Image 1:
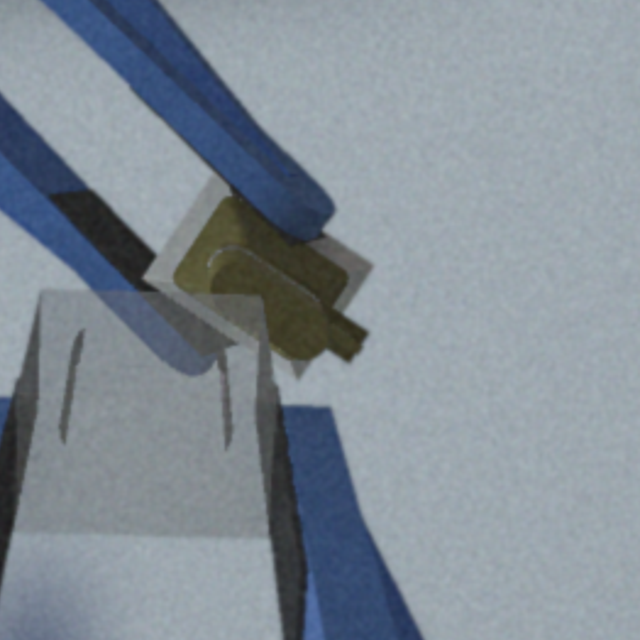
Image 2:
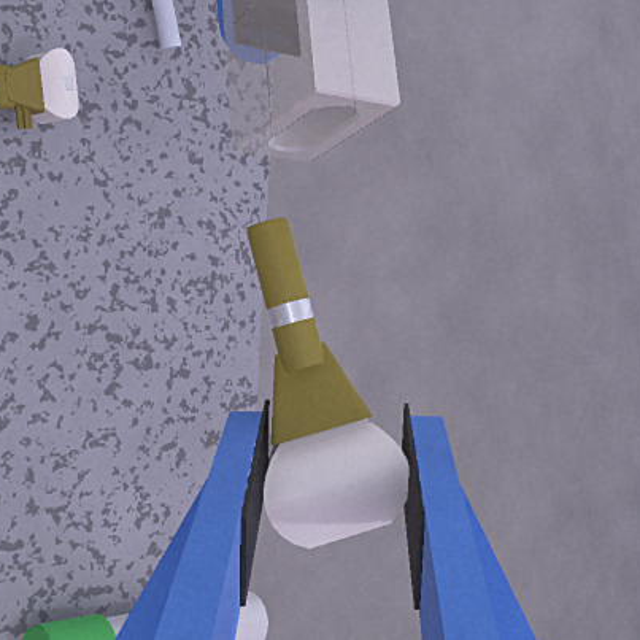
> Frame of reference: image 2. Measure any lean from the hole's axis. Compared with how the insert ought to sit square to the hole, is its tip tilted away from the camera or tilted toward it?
Toward it
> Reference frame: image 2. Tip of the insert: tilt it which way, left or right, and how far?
10° to the right
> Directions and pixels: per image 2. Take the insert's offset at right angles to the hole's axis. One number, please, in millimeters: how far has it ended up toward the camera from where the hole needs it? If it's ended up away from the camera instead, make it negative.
-12 mm
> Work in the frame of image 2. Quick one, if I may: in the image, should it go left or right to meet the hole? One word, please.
right
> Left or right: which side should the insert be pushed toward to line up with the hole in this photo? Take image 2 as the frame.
right
